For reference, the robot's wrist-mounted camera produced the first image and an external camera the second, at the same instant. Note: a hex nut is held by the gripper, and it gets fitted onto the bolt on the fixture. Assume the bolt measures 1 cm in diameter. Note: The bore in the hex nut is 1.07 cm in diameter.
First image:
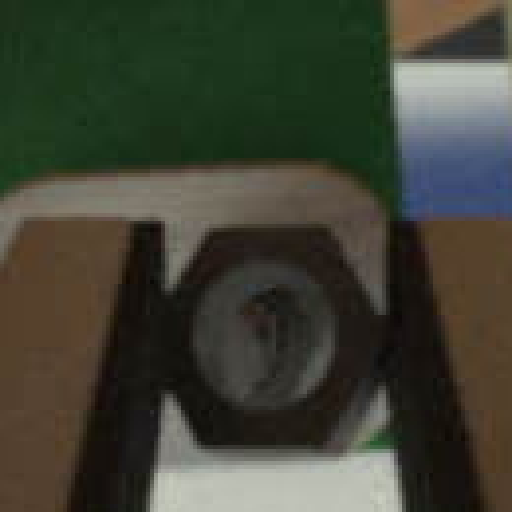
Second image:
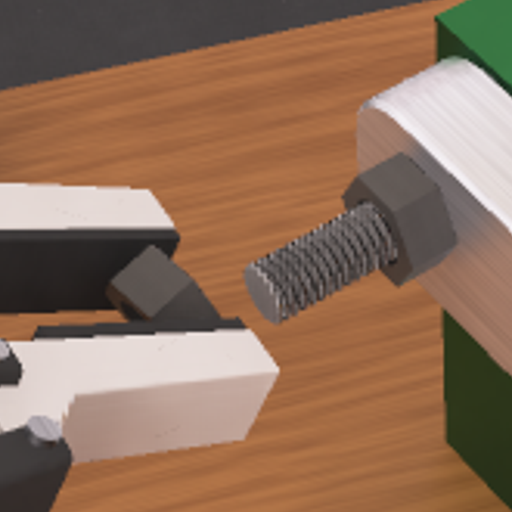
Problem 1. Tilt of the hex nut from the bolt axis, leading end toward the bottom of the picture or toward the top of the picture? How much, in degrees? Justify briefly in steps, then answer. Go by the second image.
Leading end at [187, 290]
10 mm back along its center line: [137, 335]
If it were straight, that would be at [129, 321]
The difference has a component of 15.9 px toward the bottom of the picture
At about 6.99 px/mm, that's 15.9 / 6.99 = 2.3 mm
Its back end leans asin(2.3 / 10) = 13° that way, so its leading end points toward the top of the picture
=> 13° up
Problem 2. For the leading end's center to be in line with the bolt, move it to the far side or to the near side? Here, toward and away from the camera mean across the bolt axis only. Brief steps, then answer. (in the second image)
Leading end at [187, 290], bolt at [261, 295]
Gap along the axis ≈ 7.9 mm
Pushed straight on, it lands at [232, 266]
Its miss has a component of 11.3 px to the far side
Scale that way ≈ 2.18 px/mm
Offset = 11.3 / 2.18 = 5.2 mm
=> Near side
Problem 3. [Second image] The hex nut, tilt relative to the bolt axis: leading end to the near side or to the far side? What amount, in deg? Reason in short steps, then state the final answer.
If it were straight, the hex nut would be seen about 73° from end-on
It's seen about 78° from end-on
Its back end leans 78 - 73 = 5° to the far side, so its leading end points to the near side
=> 5° to the near side
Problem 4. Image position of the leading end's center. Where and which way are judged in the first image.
[286, 352]
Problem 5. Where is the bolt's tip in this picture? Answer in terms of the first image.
[204, 355]
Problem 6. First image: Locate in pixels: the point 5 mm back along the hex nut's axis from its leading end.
[273, 341]
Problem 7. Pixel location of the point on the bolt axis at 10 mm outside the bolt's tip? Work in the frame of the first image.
[186, 363]
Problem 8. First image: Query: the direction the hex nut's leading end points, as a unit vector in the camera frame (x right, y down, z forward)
[0.21, 0.41, 0.89]
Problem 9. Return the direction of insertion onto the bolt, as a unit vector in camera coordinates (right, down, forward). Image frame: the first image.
[0.08, 0.22, 0.97]
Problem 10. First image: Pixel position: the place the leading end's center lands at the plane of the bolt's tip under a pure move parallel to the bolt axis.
[293, 346]
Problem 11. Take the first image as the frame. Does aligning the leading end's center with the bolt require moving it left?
Yes
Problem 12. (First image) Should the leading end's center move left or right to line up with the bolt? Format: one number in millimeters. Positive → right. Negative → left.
-7.7
